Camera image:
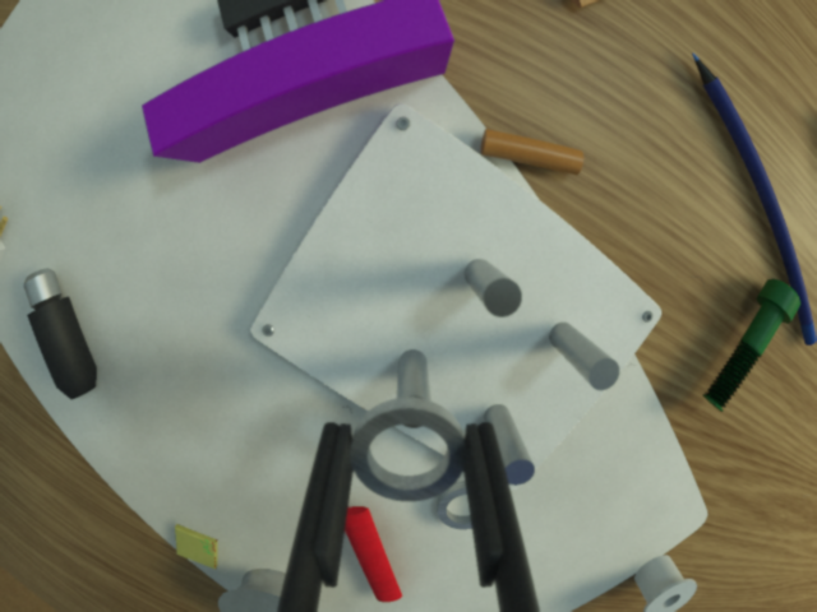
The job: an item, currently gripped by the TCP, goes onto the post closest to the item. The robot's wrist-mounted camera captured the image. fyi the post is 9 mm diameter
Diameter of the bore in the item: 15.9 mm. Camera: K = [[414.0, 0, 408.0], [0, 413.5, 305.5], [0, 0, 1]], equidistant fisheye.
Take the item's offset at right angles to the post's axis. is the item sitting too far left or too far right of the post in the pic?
too far left
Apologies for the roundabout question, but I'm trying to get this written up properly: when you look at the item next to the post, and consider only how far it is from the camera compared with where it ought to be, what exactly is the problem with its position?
It's too close to the camera
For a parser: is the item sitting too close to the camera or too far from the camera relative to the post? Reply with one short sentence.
It is too close to the camera.
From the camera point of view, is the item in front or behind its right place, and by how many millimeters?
In front, 1.3 mm
